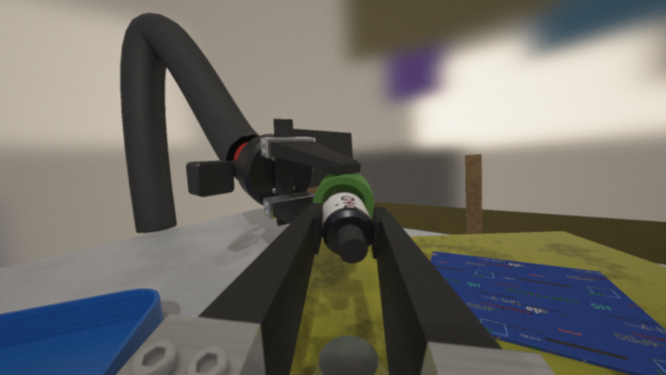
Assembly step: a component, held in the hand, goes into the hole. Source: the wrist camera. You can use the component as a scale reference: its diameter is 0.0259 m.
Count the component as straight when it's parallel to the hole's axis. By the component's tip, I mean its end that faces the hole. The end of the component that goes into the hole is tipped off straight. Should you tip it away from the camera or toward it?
away

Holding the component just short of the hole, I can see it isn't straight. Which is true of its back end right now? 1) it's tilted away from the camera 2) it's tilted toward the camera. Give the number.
1

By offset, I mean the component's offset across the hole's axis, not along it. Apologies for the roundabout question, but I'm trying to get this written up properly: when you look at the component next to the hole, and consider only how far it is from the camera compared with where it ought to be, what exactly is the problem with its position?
It's too close to the camera

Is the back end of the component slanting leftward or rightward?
It slants rightward.

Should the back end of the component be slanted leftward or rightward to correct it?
It should be slanted leftward.

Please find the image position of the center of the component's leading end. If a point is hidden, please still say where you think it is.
(342, 210)

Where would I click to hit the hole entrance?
(343, 206)

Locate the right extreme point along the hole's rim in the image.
(363, 208)

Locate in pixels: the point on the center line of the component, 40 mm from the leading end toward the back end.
(352, 249)

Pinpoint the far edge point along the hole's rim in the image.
(341, 225)

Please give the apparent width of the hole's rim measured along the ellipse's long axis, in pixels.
41 px

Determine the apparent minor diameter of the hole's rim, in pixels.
38 px

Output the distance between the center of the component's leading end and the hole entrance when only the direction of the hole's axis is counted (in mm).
13.3 mm

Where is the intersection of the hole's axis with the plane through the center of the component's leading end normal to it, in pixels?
(342, 213)

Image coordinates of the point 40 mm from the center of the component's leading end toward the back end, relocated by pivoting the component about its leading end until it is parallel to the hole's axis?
(339, 242)

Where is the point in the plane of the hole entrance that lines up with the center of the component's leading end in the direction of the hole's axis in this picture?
(343, 202)
